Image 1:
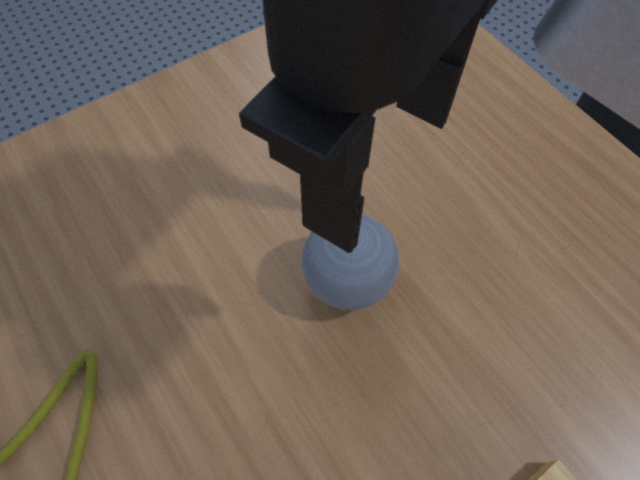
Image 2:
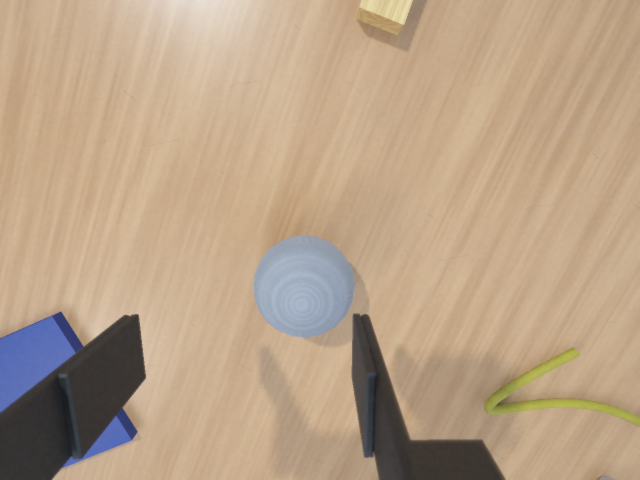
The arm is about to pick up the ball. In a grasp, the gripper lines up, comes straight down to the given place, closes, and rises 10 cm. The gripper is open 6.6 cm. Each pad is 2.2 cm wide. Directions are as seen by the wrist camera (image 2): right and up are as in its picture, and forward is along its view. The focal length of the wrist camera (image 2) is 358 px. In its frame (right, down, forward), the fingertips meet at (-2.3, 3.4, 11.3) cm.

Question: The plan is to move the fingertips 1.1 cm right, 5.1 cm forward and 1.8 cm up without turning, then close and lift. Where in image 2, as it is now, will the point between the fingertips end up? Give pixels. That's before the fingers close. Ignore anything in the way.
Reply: (293, 274)

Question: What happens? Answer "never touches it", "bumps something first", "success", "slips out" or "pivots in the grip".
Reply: success

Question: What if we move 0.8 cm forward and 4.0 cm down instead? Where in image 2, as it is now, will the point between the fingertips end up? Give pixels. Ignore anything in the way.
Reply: (252, 456)

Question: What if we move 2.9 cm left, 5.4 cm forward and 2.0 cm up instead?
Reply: (208, 268)

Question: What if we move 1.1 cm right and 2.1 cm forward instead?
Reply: (287, 329)
